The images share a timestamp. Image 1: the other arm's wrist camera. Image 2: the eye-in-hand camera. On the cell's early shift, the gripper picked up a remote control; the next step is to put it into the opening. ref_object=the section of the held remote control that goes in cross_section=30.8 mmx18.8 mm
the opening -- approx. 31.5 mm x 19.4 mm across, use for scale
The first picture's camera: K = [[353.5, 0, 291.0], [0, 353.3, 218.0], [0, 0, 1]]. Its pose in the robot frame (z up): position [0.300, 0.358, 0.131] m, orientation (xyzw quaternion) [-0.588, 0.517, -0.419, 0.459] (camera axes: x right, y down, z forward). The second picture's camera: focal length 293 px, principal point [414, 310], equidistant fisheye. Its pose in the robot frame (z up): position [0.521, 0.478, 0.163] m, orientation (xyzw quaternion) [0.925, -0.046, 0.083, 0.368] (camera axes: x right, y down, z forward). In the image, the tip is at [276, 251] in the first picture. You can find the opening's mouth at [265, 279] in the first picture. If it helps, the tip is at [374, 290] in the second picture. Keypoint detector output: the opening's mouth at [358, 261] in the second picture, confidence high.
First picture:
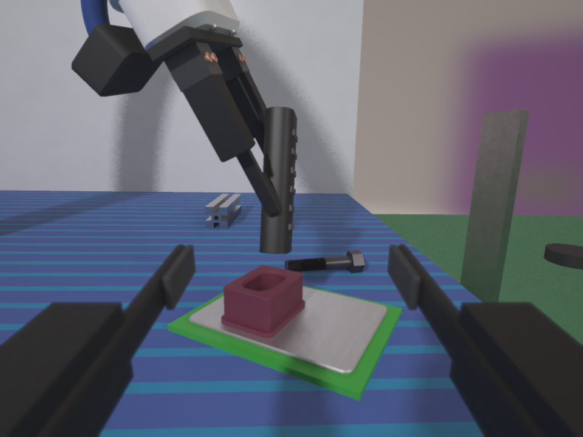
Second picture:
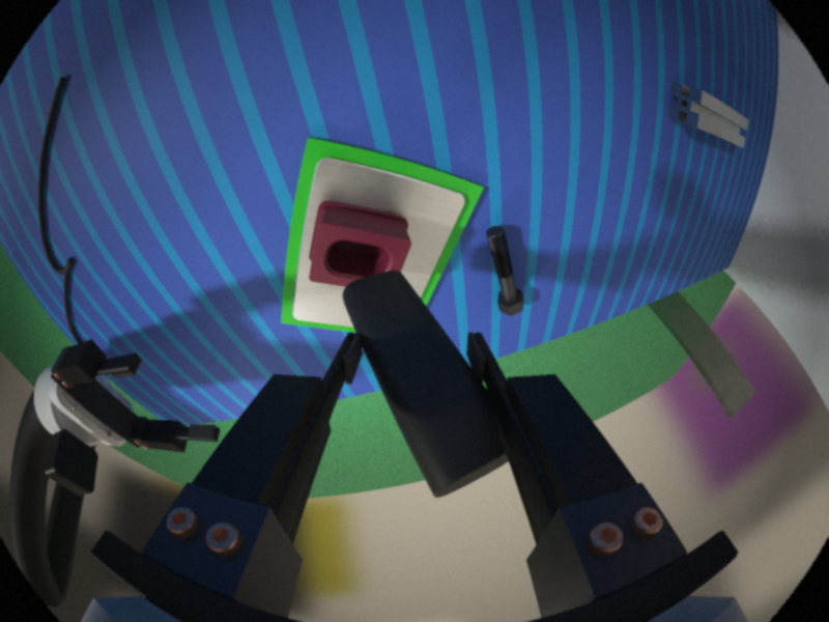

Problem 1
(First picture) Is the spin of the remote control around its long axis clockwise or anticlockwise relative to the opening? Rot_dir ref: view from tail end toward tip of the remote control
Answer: anticlockwise
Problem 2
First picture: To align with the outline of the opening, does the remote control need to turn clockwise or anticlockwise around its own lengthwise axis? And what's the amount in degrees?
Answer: clockwise, 21 degrees
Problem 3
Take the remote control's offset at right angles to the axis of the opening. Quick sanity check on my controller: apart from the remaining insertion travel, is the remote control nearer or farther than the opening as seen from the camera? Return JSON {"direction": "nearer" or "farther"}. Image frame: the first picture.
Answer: {"direction": "farther"}
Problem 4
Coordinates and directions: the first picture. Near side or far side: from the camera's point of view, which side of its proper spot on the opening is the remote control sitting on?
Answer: Far side
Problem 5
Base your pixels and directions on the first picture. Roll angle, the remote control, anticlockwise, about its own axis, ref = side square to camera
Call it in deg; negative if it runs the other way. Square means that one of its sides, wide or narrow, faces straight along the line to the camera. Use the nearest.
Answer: -10
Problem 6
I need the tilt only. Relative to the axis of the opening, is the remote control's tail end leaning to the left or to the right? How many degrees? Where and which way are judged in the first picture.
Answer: right, 2 degrees
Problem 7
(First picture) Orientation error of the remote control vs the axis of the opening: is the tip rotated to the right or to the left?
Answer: left
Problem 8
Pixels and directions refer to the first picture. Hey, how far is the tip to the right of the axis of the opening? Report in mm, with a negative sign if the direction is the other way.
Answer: 7.0
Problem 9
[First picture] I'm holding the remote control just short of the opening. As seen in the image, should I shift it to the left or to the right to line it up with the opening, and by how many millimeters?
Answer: To the left, 7.0 mm
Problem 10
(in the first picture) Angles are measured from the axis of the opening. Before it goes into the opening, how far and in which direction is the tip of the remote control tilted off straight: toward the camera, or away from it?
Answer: 14° toward the camera
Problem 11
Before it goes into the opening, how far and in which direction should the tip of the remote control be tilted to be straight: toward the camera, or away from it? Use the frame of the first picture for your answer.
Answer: 14° away from the camera
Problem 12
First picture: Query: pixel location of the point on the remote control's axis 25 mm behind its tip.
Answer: [277, 214]
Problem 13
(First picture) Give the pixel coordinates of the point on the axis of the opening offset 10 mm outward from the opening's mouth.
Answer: [265, 265]
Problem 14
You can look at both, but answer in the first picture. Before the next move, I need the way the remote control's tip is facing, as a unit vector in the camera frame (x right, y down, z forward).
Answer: [-0.04, 1.00, -0.01]
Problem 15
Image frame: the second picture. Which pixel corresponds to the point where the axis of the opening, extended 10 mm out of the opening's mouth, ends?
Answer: [359, 272]
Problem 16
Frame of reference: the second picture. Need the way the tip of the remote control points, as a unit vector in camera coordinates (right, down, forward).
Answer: [-0.42, -0.62, 0.67]
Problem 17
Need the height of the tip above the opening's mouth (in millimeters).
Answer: 17.6 mm
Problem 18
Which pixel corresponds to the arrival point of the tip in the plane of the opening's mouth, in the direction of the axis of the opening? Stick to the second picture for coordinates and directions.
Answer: [371, 269]
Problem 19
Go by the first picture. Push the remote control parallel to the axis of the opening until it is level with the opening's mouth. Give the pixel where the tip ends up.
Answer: [275, 276]
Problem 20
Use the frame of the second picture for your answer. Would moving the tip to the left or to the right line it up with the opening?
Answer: left
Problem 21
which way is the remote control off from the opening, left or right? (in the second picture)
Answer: right
